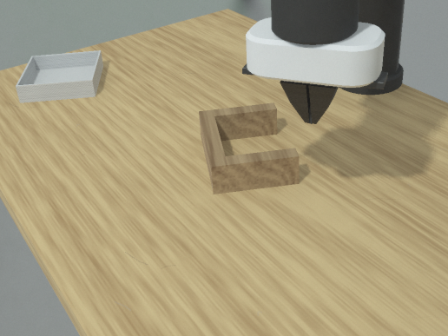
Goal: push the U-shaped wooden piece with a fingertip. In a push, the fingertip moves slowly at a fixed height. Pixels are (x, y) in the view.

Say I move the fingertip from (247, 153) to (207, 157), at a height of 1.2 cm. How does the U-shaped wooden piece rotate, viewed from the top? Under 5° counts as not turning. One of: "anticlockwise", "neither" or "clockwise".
clockwise
